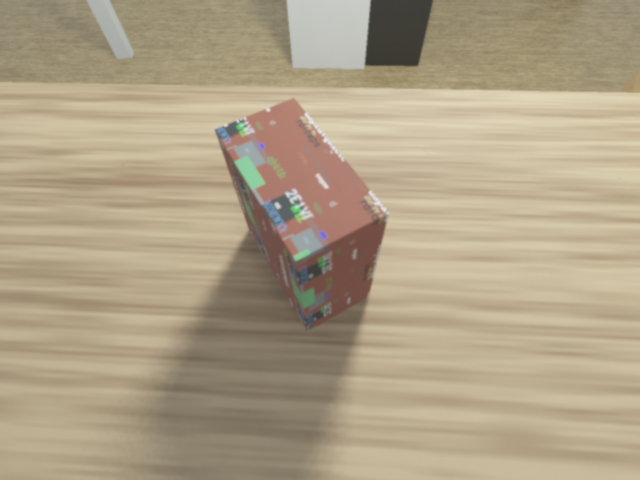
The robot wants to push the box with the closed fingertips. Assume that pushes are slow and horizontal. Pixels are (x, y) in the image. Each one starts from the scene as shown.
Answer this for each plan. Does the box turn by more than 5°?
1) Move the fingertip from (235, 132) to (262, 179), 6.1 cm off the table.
Yes.
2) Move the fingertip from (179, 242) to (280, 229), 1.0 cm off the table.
Yes.
